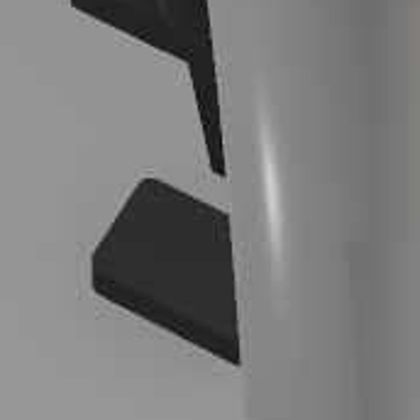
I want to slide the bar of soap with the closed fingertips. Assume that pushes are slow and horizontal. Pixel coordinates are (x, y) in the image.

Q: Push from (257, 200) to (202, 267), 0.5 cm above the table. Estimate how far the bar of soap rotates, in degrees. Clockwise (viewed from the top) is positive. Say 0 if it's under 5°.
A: 0
